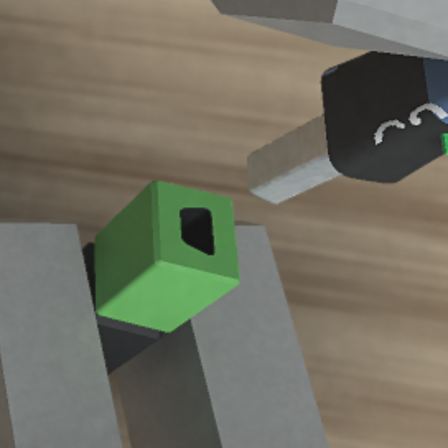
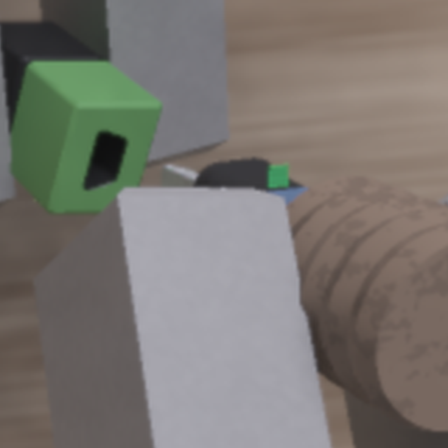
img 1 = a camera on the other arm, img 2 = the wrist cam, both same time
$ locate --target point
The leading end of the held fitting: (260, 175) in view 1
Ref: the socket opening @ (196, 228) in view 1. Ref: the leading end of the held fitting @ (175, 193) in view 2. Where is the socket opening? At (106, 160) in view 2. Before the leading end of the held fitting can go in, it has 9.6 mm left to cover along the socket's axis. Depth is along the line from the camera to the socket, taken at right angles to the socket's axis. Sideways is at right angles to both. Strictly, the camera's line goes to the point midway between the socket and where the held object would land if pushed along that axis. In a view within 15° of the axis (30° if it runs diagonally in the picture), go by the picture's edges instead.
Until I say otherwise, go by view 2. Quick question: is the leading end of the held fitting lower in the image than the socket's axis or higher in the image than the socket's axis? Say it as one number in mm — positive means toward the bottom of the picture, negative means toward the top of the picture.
-1.6
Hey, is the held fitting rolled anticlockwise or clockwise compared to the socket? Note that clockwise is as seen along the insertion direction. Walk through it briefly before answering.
Across its leading end, its midline runs from (173, 223) to (176, 163)
Matched to the socket, that would run from (169, 223) to (180, 163)
So it's rolled about 8° anticlockwise
Answer: Anticlockwise
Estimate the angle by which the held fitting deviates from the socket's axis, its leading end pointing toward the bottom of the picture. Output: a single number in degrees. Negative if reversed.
+7
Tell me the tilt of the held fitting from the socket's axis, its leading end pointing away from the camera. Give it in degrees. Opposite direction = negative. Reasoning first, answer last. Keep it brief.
If it were straight, the held fitting would be seen about 39° from end-on
It's seen about 29° from end-on
Its back end leans 39 - 29 = 10° nearer to the camera, so its leading end points further from the camera
Answer: +10
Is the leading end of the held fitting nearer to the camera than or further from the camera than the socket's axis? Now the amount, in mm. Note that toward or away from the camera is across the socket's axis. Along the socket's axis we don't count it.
0.0 mm
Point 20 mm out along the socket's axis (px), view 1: (373, 83)
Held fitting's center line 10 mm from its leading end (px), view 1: (370, 120)
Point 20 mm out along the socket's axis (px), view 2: (225, 266)
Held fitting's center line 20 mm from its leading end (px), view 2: (309, 258)
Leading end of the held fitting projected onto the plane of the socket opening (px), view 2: (120, 147)
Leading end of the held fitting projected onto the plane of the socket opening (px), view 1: (187, 236)
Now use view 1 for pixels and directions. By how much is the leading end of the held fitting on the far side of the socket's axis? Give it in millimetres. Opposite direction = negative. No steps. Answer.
-1.6
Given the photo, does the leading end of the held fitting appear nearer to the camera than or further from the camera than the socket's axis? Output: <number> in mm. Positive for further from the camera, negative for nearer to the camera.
-1.6
